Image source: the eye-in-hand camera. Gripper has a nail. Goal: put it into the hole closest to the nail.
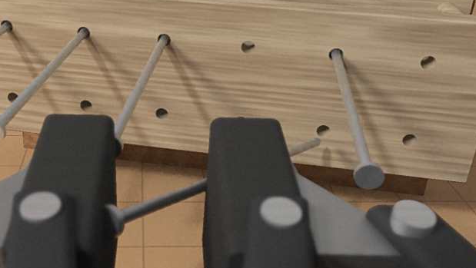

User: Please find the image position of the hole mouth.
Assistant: x=323, y=131

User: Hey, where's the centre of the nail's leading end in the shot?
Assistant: x=320, y=140

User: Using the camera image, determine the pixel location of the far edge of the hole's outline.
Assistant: x=324, y=136

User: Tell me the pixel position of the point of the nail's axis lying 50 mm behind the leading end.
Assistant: x=211, y=182

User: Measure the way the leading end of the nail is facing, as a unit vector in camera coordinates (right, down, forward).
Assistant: [0.58, -0.06, 0.81]

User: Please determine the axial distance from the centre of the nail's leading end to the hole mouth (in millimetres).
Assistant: 4 mm

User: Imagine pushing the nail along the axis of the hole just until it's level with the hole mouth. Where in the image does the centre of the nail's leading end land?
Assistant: x=319, y=131

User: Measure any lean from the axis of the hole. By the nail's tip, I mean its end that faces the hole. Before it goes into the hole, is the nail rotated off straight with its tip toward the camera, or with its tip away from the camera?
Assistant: It's rotated with its tip away from the camera.

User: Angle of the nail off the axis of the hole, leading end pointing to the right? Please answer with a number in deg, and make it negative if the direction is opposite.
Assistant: 20.5

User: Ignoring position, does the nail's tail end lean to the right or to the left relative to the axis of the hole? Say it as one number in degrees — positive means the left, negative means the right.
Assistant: 20.5

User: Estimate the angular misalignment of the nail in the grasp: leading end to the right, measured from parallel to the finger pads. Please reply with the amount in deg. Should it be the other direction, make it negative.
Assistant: 34.9

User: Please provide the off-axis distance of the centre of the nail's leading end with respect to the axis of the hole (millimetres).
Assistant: 1 mm
